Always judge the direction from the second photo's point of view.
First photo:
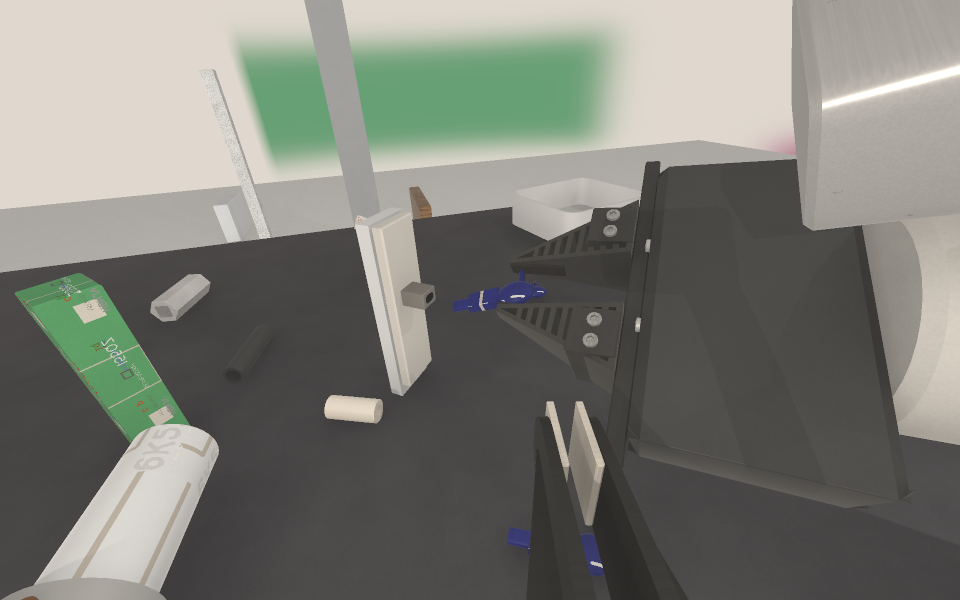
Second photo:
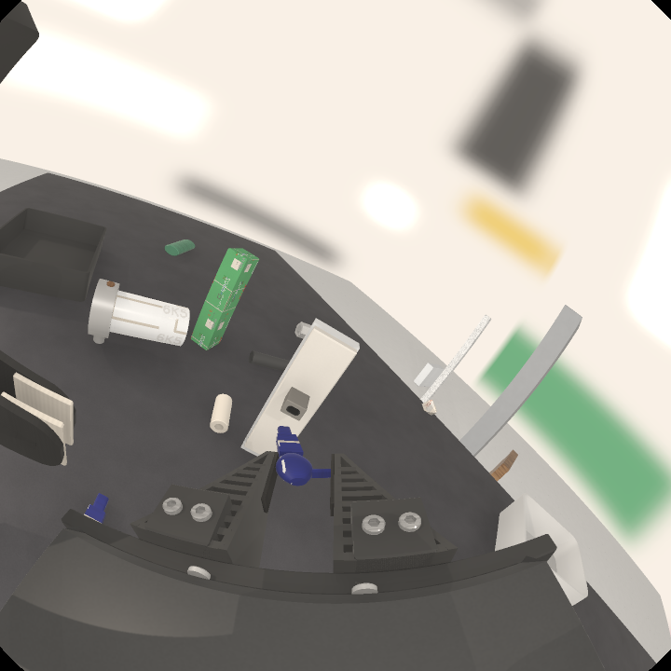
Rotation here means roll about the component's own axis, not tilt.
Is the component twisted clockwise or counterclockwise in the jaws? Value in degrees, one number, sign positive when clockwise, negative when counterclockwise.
11
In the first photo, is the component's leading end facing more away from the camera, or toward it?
Away
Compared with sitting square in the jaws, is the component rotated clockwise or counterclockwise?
Clockwise
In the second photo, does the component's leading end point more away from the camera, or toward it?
Away
